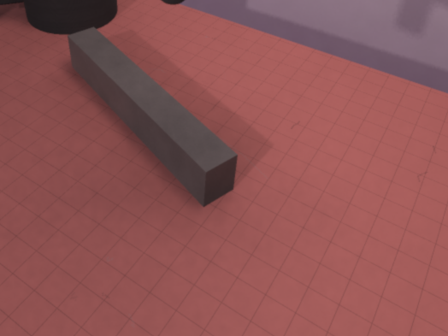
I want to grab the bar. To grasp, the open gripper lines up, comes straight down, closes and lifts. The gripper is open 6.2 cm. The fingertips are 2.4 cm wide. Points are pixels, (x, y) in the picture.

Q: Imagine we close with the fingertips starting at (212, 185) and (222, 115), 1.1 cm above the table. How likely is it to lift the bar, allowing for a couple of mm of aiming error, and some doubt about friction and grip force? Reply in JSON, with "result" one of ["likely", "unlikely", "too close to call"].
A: {"result": "unlikely"}
